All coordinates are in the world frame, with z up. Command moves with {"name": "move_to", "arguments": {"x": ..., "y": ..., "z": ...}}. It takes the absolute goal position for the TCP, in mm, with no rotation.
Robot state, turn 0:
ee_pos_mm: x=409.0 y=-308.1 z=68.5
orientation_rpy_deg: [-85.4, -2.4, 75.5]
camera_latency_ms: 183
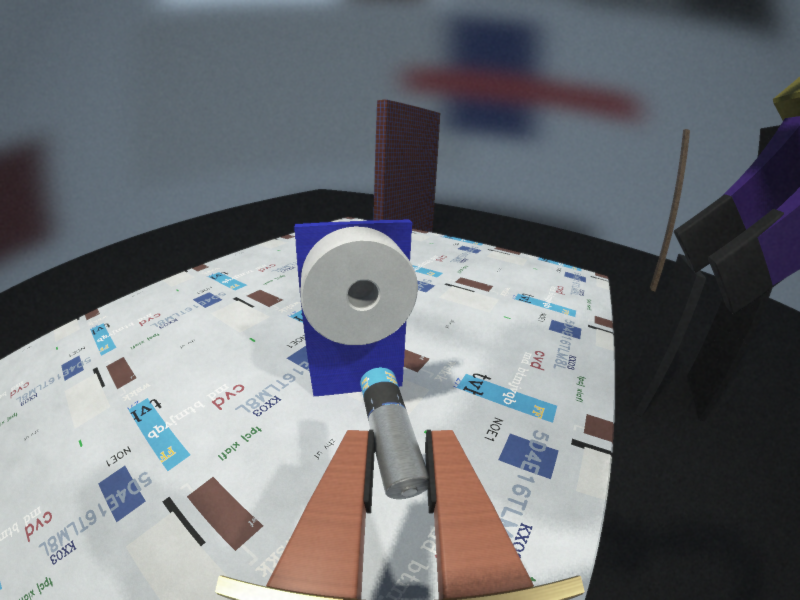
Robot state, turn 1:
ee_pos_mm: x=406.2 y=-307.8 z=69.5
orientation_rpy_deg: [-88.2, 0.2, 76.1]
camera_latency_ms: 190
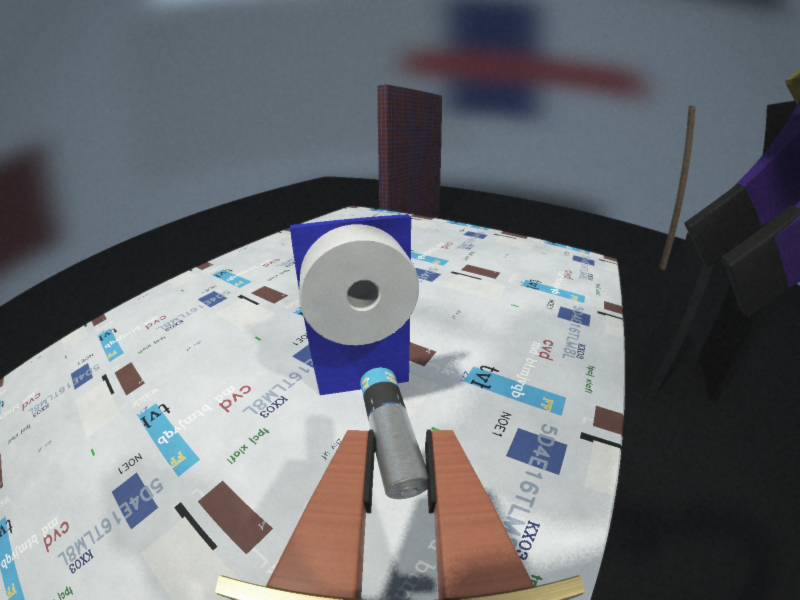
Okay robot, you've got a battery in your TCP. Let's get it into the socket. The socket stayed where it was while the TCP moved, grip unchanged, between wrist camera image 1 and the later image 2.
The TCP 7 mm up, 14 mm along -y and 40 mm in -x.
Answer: {"name": "move_to", "arguments": {"x": 366.2, "y": -321.8, "z": 76.5}}
